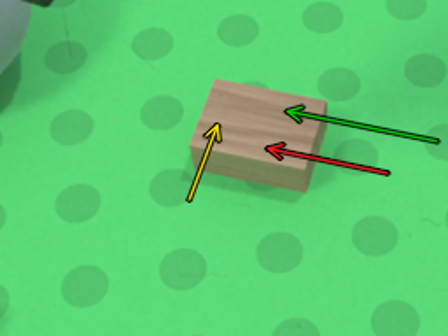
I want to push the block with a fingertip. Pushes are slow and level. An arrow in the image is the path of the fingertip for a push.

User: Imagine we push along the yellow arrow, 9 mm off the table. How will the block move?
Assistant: It slides, and turns clockwise by about 40° (seen from above).
